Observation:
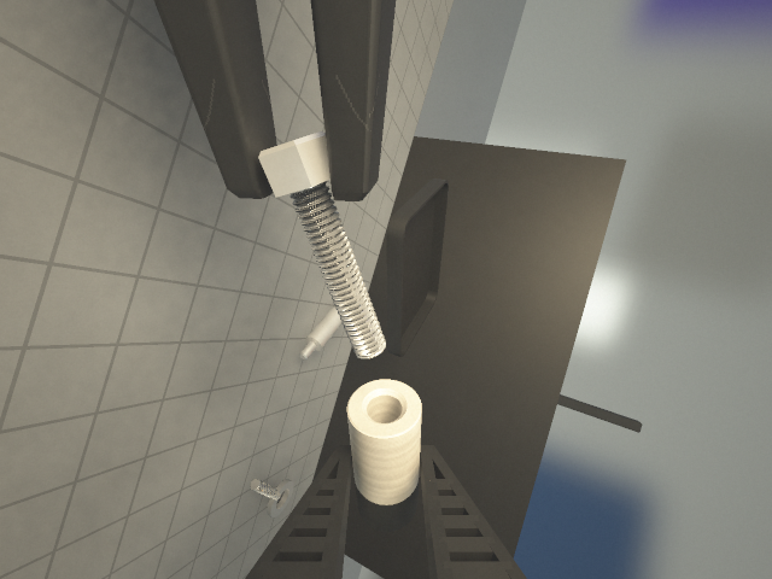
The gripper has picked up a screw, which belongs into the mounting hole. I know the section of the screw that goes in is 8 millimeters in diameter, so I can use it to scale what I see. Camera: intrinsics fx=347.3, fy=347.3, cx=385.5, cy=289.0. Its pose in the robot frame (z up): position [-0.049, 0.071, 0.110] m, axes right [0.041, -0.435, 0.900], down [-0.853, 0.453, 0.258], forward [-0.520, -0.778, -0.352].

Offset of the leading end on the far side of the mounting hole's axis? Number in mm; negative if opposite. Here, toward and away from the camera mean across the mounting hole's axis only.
0
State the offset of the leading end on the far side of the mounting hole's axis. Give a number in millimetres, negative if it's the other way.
0
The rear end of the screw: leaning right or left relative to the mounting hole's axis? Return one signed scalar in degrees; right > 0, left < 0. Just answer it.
-15
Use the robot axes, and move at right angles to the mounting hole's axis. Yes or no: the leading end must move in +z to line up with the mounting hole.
Yes
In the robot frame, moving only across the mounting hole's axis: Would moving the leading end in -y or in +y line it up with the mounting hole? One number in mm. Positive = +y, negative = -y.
-1
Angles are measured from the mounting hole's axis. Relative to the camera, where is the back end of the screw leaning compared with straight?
Away from the camera
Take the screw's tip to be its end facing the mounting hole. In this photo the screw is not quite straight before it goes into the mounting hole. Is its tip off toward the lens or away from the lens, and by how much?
Toward the lens, 3°
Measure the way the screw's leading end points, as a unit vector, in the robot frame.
[-0.94, -0.08, 0.32]
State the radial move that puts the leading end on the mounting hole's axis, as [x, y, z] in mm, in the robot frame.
[0.2, -1.0, 2.6]
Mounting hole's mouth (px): [384, 405]
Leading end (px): [370, 348]
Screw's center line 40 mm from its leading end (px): [306, 183]
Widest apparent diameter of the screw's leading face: 32 px
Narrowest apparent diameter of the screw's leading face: 18 px
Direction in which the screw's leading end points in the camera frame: [0.29, 0.85, 0.43]
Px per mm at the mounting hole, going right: 3.8
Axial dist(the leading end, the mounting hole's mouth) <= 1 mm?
No
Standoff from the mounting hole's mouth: 19 mm
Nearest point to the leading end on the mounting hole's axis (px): [382, 349]
